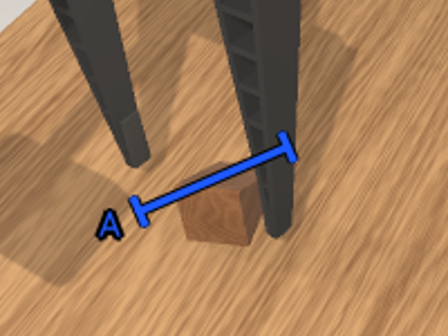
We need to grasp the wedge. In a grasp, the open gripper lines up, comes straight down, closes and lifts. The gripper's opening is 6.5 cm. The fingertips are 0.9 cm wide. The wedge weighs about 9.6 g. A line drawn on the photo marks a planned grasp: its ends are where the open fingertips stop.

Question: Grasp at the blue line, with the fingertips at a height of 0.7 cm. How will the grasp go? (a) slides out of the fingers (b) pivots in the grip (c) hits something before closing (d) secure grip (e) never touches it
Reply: a
